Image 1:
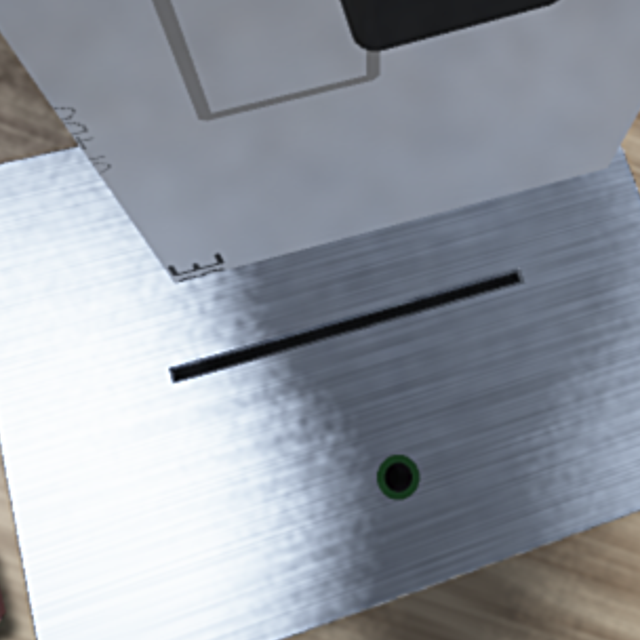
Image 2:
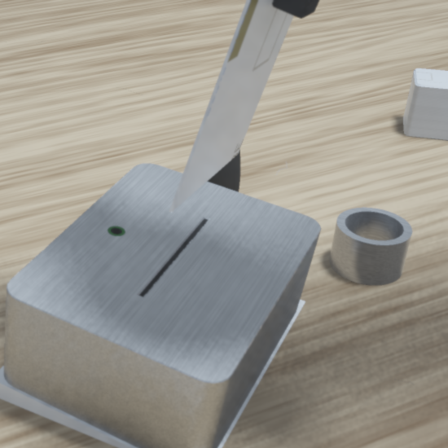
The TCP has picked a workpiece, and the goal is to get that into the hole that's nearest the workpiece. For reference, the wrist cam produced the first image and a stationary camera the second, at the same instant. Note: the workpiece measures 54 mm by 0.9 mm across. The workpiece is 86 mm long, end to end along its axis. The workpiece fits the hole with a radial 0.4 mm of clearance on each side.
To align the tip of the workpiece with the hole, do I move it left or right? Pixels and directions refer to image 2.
Left
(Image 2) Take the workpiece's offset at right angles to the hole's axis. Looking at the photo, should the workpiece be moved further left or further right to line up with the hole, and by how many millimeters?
Further left, 5.1 mm
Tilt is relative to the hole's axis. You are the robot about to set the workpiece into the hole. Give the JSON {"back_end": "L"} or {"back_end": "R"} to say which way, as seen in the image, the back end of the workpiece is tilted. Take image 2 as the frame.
{"back_end": "R"}
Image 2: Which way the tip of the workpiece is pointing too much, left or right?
It points too much to the left.
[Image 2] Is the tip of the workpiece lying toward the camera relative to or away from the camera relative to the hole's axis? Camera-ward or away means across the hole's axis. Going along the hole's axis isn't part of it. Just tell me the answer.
Toward
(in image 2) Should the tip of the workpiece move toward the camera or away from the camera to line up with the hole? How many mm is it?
5.6 mm away
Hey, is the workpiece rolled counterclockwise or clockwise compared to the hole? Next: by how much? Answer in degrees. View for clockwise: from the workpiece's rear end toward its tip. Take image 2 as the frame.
1° clockwise
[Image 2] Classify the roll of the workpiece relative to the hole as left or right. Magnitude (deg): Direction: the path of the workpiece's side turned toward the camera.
1° left
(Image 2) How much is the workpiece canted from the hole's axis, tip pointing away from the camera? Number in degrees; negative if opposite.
-3
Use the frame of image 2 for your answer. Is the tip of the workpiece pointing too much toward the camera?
Yes
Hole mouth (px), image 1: [354, 323]
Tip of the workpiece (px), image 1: [397, 221]
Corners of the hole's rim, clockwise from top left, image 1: [177, 368], [513, 272], [516, 282], [179, 379]
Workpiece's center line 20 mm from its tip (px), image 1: [400, 151]
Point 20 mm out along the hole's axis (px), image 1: [369, 301]
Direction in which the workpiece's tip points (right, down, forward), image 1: [-0.03, 0.40, 0.92]
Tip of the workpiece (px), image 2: [206, 180]
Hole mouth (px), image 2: [176, 253]
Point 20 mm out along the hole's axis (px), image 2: [184, 205]
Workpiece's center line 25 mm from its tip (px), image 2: [233, 110]
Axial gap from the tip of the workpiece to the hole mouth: 33.7 mm
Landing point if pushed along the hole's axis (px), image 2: [189, 266]
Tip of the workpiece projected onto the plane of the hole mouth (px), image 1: [365, 275]
